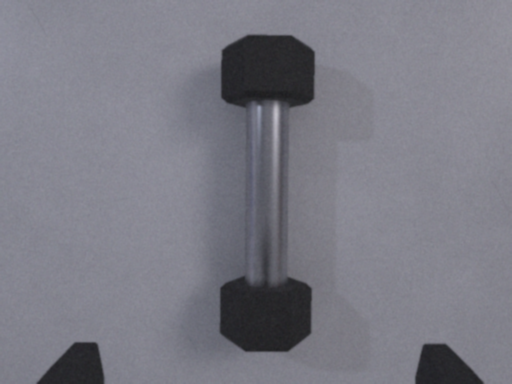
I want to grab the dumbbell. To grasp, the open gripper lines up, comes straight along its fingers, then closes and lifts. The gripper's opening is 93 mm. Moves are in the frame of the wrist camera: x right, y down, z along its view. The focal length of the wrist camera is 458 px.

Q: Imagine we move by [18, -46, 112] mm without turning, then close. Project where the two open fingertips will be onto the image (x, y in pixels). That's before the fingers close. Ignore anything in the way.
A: [204, 198] and [377, 199]

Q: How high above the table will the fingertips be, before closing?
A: 32 mm

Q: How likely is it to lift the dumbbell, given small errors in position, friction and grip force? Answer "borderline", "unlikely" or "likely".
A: borderline

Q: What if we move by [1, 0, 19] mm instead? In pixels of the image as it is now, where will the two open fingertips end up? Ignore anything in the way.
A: [122, 339] and [399, 340]
